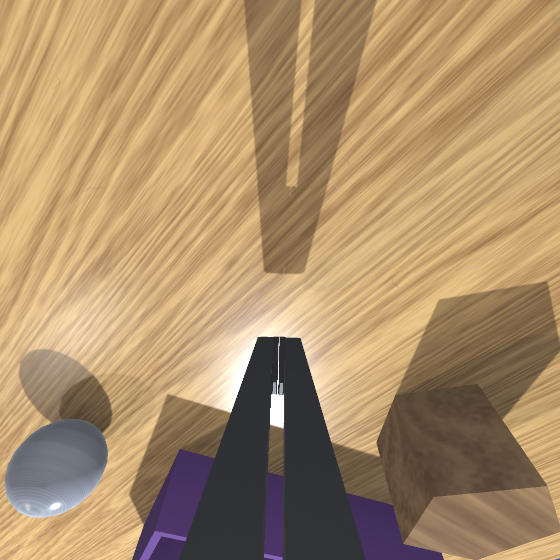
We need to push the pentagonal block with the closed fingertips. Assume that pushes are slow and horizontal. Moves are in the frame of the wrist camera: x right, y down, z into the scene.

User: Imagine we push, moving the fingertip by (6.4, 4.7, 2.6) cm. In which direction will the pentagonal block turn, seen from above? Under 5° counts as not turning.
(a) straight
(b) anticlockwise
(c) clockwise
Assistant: a

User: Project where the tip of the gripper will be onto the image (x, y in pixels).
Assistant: (422, 437)
